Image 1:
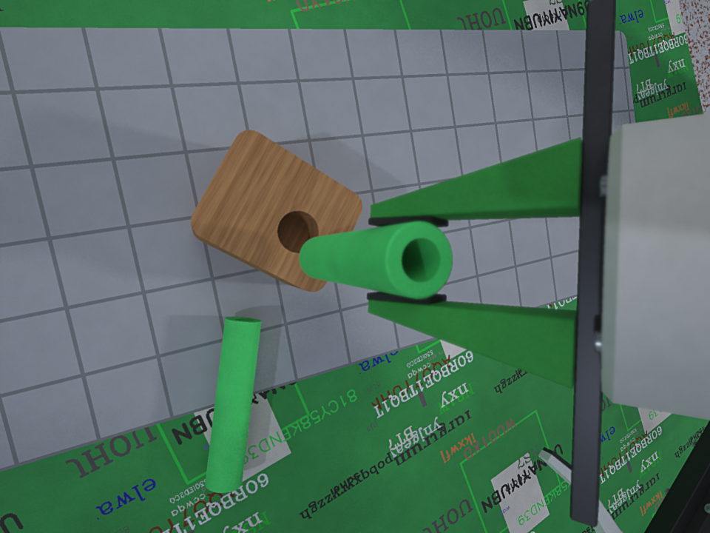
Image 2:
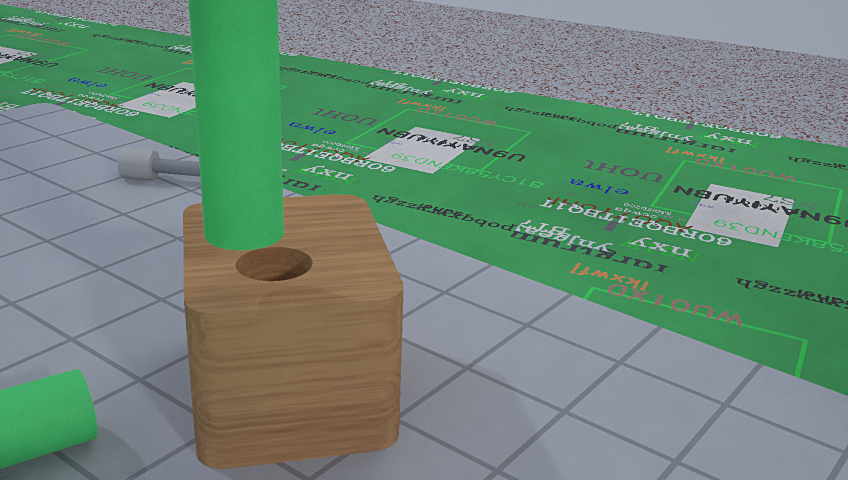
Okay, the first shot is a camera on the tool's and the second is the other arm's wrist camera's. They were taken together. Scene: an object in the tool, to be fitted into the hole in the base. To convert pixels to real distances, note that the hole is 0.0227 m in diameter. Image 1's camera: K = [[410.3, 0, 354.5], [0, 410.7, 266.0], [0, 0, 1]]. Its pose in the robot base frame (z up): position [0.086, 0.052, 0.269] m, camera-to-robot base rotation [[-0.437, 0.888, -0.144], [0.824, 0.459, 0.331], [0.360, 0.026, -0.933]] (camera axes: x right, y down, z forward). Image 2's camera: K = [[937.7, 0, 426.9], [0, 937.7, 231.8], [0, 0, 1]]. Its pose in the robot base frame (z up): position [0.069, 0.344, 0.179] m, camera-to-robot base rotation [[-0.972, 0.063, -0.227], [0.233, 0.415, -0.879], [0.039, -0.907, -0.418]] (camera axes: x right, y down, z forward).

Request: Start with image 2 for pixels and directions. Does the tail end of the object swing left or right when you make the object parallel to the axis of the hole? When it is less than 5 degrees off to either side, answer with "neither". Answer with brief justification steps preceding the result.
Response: Tip at (244, 233)
50 mm back along its center line: (236, 54)
If it were straight, that would be at (236, 54)
The difference has a component of 0.0 px left
At about 4.02 px/mm, that's 0.0 / 4.02 = 0.0 mm
Its tail end leans asin(0.0 / 50) = 0° that way
=> neither
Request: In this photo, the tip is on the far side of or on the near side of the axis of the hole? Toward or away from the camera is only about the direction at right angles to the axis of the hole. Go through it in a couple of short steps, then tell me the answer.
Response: Image 2: tip at (244, 233), hole at (274, 263)
Image 1: tip at (320, 257), hole at (298, 231)
Let g be the gap along the axis, d the offset away from image 2's camera, and s the offset to the right in image 2
s ≈ -8.1 mm
In image 2 it looks 8.6 mm out along the axis: 0.89 g + 0.45 d + 0.01 s = 8.6
In image 1 it looks 7.5 mm out along the axis: 0.24 g - 0.69 d + 0.69 s = 7.5
Solving: g = 16.5 mm, d = -13.2 mm
=> Near side
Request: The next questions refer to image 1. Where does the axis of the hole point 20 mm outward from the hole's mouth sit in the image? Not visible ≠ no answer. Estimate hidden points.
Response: (307, 229)
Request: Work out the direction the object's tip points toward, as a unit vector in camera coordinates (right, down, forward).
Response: [-0.36, -0.03, 0.93]
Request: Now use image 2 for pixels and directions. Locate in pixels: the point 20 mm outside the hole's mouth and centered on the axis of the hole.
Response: (272, 201)
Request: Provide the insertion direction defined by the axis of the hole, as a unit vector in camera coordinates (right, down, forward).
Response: [-0.04, 0.91, 0.42]
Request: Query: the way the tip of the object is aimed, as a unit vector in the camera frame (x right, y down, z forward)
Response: [-0.04, 0.91, 0.42]
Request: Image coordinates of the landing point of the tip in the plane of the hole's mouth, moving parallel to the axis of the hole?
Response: (246, 285)
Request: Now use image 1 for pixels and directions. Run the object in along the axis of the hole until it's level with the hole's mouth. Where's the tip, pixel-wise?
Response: (311, 257)
